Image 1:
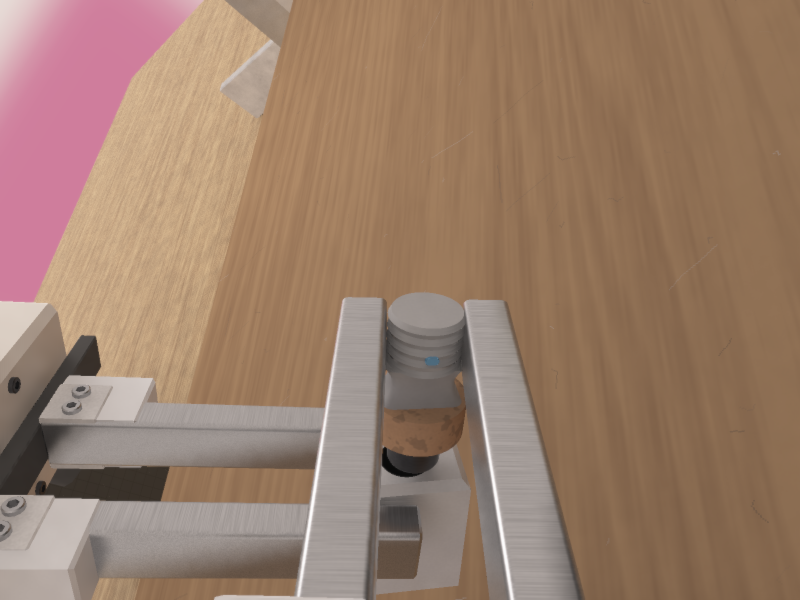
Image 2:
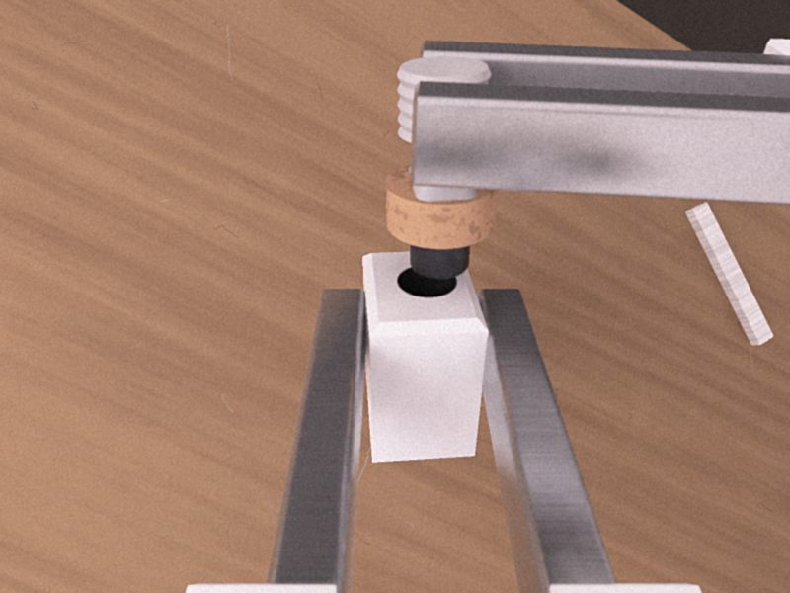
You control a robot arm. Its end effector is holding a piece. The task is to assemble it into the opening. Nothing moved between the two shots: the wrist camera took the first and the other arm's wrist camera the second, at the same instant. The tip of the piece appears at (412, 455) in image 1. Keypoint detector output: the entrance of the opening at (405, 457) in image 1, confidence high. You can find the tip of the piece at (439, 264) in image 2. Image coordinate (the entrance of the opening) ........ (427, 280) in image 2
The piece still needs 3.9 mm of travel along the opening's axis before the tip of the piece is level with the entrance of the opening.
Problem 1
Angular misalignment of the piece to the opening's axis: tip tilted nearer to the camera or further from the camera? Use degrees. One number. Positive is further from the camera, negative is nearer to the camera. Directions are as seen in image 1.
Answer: -1.5
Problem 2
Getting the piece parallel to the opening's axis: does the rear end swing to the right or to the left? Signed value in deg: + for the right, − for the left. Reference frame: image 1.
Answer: -1.5
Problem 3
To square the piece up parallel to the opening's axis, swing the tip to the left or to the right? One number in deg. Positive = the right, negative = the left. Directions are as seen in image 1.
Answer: 1.5
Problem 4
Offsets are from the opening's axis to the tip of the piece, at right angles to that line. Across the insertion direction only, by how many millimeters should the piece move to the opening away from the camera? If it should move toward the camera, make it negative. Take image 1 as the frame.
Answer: +2.9 mm
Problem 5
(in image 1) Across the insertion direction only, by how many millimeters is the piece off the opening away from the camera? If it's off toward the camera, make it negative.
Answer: -2.9 mm
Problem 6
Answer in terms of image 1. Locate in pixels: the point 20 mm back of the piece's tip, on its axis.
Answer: (418, 400)
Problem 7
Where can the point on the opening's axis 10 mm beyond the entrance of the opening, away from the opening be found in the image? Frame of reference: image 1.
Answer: (406, 432)
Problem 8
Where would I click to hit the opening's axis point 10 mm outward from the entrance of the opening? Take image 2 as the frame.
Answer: (428, 247)
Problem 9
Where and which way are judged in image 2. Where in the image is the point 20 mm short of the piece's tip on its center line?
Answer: (441, 191)
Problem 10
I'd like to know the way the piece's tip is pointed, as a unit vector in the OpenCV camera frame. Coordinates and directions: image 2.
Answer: [0.02, 0.84, 0.54]
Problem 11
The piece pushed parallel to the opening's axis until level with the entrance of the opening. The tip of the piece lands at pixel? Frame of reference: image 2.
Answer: (438, 277)
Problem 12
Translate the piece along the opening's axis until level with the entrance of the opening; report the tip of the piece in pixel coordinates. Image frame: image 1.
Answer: (412, 465)
